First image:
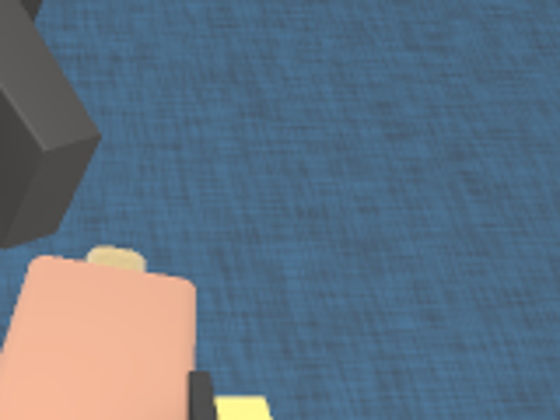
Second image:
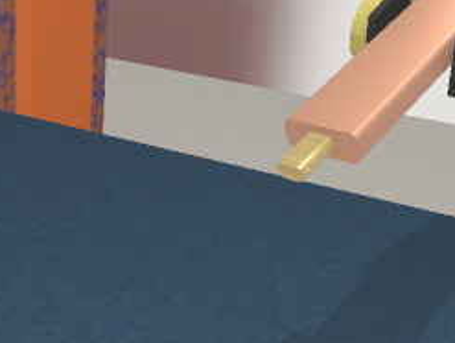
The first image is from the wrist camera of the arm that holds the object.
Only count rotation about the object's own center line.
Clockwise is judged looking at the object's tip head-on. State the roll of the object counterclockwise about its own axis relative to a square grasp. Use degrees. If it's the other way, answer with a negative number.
+9.0
